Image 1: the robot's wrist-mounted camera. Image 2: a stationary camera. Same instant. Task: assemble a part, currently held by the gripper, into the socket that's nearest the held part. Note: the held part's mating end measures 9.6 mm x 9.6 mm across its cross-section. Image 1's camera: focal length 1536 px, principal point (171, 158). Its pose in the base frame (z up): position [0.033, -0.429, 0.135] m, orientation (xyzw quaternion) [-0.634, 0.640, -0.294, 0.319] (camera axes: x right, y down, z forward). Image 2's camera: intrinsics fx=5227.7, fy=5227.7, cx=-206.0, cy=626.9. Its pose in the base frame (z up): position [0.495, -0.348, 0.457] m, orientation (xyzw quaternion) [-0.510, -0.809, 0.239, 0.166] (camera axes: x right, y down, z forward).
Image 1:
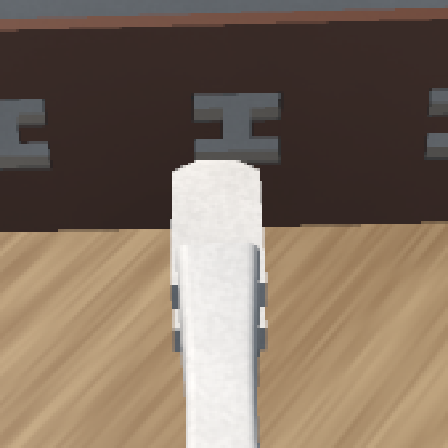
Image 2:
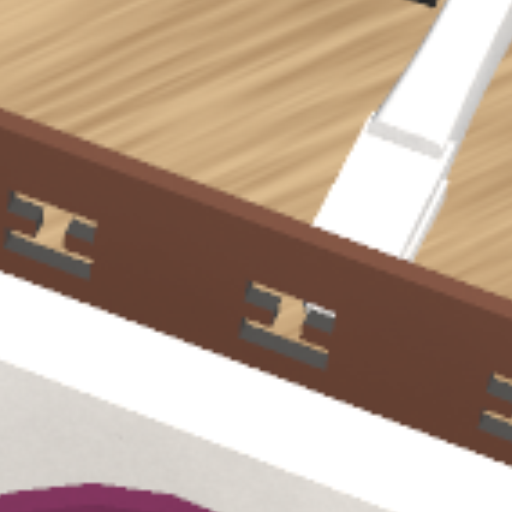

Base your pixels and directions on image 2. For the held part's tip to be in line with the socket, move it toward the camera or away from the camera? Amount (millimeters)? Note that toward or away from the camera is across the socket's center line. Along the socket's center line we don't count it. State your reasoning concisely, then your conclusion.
Image 2: tip at (328, 310), socket at (294, 309)
Image 1: tip at (216, 175), socket at (236, 129)
Let g be the gap along the axis, d the offset away from image 2's camera, and s the offset to the right in image 2
s ≈ 3.1 mm
In image 2 it looks 1.5 mm out along the axis: 0.8 g - 0.59 d = 1.5
In image 1 it looks 5.0 mm out along the axis: 0.61 g + 0.78 d + 0.13 s = 5.0
Solving: g = 3.9 mm, d = 2.8 mm
So: 2.8 mm toward
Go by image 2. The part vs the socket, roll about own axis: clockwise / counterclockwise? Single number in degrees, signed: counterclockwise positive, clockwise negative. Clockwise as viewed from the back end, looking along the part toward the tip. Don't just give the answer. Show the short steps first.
Across its tip, its midline runs from (308, 303) to (347, 318)
Matched to the socket, that would run from (308, 303) to (347, 318)
So it's rolled about 0°
So: 0
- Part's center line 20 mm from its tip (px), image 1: (218, 297)
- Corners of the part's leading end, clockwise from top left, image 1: (196, 160), (235, 159), (235, 189), (197, 190)
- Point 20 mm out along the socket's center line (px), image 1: (241, 247)
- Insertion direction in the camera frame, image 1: [0.01, -0.62, 0.78]
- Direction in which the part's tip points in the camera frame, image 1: [0.01, -0.62, 0.78]
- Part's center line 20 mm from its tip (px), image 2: (398, 176)
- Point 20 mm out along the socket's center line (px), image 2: (366, 174)
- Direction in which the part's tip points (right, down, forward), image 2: [-0.42, 0.75, -0.51]
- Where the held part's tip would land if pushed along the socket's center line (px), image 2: (313, 337)
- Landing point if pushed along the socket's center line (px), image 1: (215, 153)
